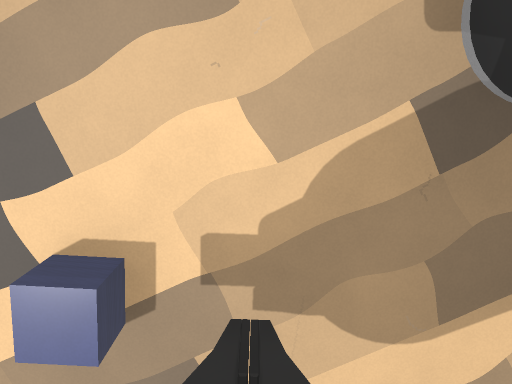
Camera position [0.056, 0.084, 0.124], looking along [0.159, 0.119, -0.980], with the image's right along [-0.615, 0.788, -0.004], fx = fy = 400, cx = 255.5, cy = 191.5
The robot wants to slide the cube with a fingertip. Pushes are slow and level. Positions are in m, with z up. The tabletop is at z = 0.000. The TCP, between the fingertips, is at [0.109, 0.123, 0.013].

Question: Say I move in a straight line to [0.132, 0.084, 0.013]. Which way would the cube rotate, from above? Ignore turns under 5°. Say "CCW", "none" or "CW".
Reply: none

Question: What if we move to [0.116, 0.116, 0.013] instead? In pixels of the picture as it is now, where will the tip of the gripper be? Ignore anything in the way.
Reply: [218, 333]

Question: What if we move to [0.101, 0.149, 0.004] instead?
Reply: [327, 342]

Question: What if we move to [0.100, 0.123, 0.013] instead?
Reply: [268, 308]

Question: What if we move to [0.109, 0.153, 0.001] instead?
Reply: [321, 360]
